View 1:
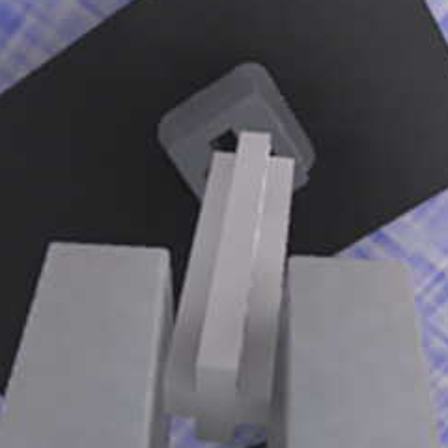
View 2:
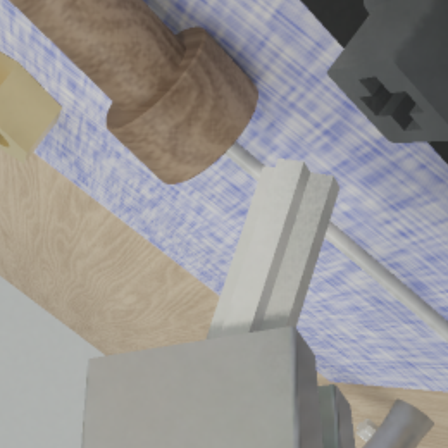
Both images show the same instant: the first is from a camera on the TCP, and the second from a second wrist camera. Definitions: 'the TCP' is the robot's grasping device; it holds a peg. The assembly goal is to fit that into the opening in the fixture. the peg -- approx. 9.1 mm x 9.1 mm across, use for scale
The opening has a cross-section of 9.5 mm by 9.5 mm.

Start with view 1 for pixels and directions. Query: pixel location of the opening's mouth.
[238, 165]

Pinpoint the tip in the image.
[253, 167]

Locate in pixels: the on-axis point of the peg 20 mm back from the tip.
[236, 275]

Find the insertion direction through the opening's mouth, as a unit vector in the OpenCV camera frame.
[0.01, -0.42, 0.91]

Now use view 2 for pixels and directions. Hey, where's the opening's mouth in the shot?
[390, 104]

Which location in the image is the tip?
[301, 176]

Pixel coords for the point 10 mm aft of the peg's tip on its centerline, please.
[277, 252]

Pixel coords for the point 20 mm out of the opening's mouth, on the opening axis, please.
[296, 232]

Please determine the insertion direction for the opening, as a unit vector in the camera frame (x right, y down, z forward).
[0.60, -0.80, 0.10]

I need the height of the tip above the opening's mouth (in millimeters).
13.8

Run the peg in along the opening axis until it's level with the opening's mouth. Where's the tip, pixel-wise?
[366, 89]

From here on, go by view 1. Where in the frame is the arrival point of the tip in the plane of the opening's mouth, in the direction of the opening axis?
[249, 140]

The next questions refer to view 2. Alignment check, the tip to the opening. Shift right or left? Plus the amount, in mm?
3.5 mm right

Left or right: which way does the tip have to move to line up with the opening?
right

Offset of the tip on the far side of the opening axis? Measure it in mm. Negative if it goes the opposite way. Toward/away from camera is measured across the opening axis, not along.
0.6

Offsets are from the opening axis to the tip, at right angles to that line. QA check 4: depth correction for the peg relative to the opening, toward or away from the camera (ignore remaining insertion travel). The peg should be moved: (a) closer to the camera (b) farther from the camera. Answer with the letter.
a

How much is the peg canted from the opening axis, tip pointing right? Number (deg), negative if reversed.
-18

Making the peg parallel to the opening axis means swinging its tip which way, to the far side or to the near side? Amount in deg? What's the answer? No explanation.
3° to the near side

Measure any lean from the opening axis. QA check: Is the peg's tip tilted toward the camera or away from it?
The tip is tilted 3° away from the camera.

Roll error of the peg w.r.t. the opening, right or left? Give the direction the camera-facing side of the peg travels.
right
